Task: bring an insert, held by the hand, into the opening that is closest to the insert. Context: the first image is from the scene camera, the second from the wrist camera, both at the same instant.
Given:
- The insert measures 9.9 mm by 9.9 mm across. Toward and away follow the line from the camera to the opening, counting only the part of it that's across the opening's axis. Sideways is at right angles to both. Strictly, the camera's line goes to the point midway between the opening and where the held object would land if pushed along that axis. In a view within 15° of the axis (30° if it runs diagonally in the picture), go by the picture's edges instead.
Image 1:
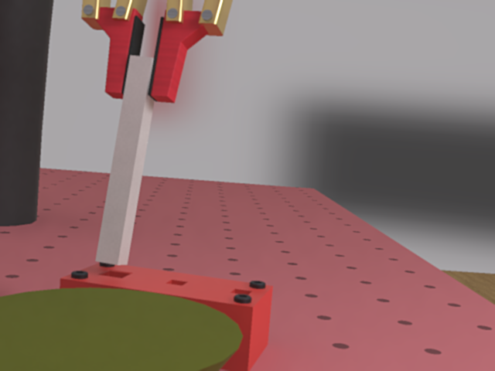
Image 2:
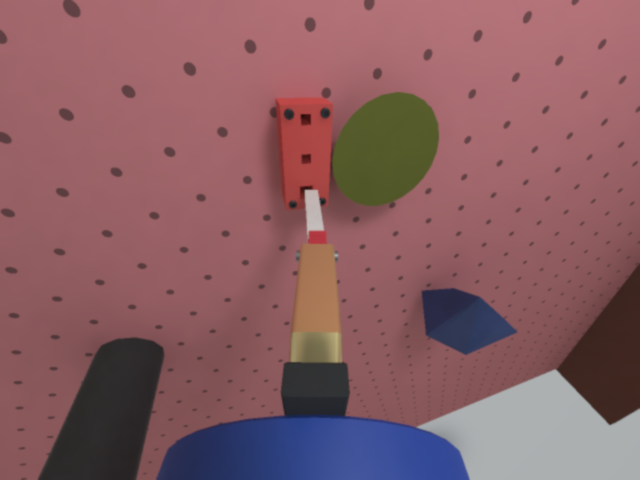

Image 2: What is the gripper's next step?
Swing the insert's rear end 9 deg right and 5 deg farther from the camera, pivoting on its tip. Move the insert 2 mm left and 2 mm closer to the camera. Then slide it straight in.
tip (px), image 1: (111,262)
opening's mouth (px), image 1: (115,273)
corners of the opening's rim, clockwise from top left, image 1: (98,274), (109,269), (131,272), (121,277)
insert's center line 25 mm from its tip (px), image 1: (121,203)
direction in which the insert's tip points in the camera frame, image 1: [-0.15, 0.99, -0.07]
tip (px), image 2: (311,195)
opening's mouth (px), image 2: (306,192)
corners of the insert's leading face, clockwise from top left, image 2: (304,190), (317,189), (317,201), (305,201)
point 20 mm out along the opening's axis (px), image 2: (312,204)
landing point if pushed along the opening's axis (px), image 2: (309,192)
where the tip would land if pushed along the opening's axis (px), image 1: (110,274)
